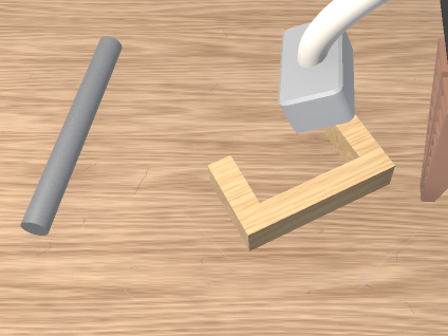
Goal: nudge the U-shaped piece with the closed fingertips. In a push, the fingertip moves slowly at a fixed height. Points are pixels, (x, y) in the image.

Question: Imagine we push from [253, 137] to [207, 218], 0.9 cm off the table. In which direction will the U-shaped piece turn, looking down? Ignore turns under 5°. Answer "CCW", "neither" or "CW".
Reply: CCW
